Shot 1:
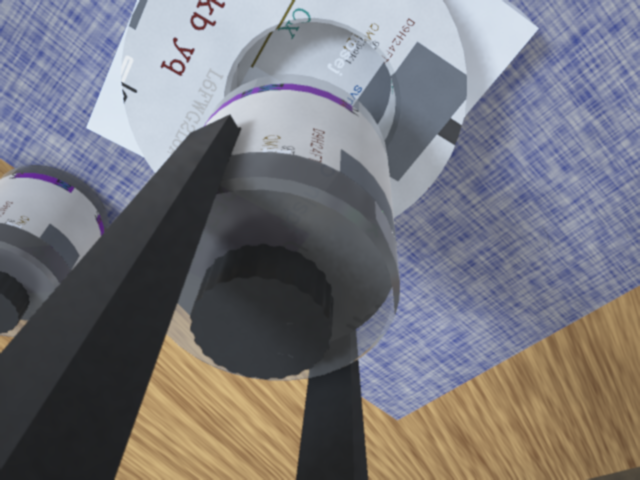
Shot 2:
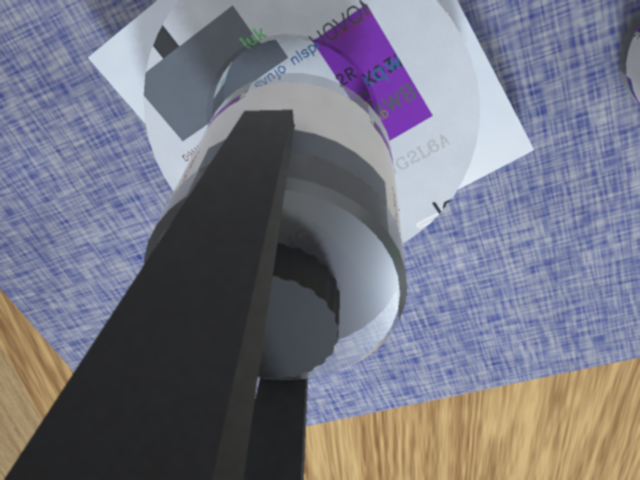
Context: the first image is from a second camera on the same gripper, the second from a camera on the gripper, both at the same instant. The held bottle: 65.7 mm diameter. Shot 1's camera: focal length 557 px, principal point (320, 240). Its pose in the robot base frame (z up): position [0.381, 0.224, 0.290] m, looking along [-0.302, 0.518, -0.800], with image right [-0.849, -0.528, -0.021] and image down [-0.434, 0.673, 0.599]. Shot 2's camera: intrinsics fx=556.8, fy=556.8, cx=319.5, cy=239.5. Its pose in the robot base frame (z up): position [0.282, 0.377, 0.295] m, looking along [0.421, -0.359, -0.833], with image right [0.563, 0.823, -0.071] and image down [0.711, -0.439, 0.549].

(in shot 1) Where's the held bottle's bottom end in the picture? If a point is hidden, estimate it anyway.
(293, 164)
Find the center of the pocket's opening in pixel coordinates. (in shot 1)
(312, 109)
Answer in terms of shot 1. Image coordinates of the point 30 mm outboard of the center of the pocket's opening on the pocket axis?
(309, 143)
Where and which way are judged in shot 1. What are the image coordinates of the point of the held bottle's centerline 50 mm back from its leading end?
(276, 248)
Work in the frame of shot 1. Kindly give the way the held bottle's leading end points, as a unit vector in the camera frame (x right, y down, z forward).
[0.05, -0.58, 0.81]
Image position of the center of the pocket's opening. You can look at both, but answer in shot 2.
(292, 124)
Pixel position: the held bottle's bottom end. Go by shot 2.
(297, 163)
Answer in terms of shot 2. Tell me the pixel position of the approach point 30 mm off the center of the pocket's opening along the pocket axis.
(283, 154)
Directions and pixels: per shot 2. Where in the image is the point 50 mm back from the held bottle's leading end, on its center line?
(282, 247)
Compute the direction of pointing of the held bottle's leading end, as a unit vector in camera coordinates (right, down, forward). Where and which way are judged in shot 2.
[0.05, -0.58, 0.81]
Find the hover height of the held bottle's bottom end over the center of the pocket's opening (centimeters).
3.9 cm
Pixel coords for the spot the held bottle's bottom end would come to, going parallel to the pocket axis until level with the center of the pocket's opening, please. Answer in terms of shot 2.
(307, 122)
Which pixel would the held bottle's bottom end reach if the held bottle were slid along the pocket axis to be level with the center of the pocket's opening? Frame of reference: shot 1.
(298, 117)
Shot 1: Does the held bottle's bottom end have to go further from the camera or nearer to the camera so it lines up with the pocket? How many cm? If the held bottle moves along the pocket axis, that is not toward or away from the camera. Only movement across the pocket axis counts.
Nearer, 0.4 cm
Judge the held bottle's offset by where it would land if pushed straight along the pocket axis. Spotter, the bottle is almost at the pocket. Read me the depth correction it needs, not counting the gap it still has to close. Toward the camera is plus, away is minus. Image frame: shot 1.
+4 mm
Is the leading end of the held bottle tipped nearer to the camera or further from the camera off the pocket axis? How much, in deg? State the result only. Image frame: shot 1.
Further, 1.2 deg
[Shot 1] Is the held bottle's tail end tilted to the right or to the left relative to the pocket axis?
Left
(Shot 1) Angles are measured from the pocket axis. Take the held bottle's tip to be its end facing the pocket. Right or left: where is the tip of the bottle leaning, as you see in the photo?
right
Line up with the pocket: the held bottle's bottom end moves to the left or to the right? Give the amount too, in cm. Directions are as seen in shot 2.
Left, 0.6 cm
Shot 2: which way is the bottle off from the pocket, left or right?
right
